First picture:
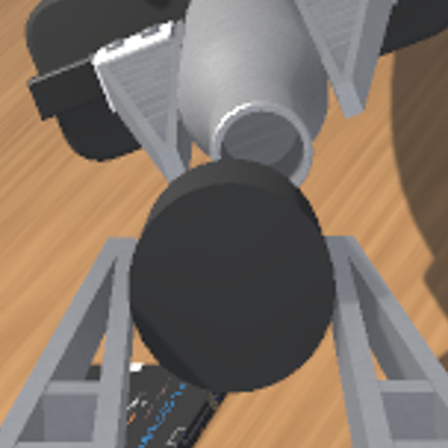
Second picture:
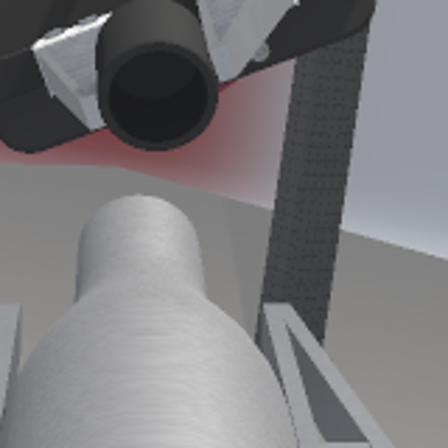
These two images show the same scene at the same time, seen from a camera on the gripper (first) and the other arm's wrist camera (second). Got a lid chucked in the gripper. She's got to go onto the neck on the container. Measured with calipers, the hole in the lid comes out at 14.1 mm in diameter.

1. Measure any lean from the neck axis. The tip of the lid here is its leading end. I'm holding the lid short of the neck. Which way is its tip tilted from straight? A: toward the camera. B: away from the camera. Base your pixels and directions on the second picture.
B
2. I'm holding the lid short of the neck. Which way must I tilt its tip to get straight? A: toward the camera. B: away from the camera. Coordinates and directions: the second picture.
A
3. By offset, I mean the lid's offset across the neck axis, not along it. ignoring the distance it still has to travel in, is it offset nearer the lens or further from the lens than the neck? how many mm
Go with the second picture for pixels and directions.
nearer the lens, 3 mm
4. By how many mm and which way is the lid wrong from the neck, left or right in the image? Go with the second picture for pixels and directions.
4 mm right
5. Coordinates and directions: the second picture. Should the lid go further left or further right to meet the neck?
left
